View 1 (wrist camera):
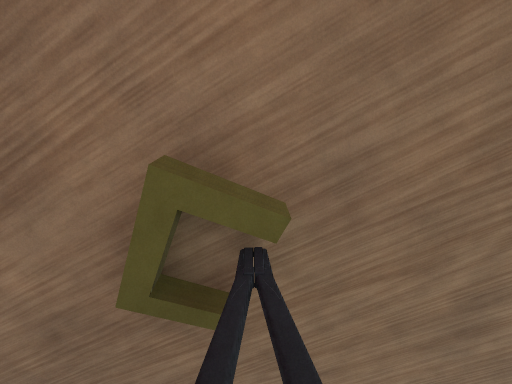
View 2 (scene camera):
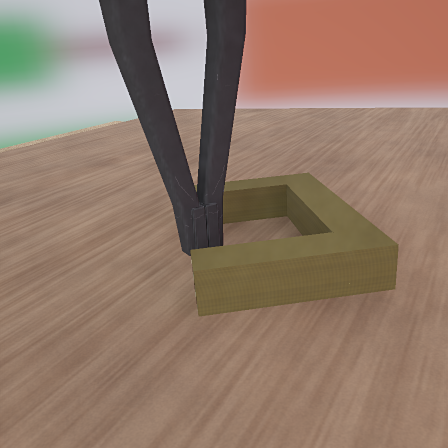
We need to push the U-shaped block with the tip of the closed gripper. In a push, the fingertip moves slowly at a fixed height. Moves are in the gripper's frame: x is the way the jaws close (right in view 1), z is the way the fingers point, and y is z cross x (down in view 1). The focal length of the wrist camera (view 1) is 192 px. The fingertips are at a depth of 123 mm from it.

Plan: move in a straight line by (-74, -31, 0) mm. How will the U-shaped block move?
It slides, and turns counterclockwise by about 20° (seen from above).

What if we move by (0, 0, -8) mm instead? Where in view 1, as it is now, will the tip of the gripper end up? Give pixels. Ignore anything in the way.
(253, 263)

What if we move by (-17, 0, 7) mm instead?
(227, 247)
